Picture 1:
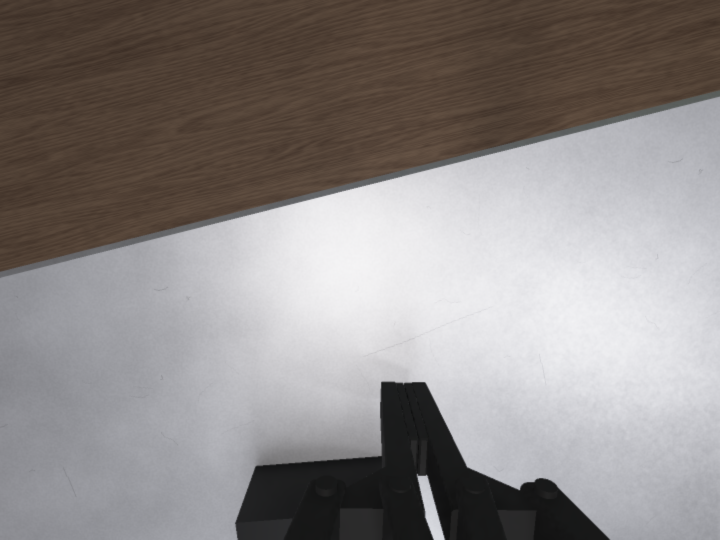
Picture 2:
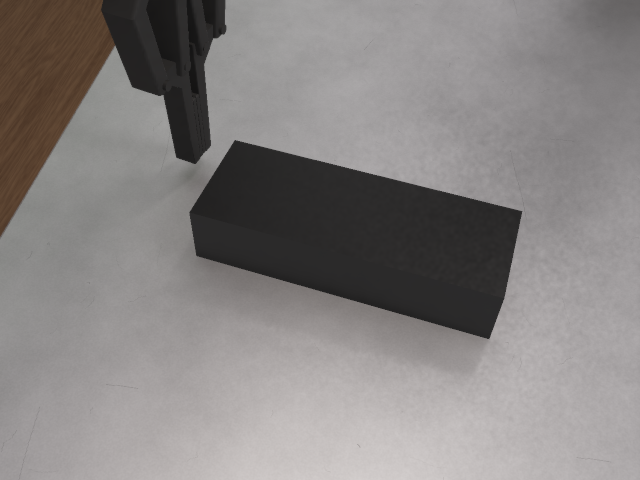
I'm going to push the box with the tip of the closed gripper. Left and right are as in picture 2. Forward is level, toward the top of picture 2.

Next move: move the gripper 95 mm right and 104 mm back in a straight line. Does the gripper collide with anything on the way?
Yes
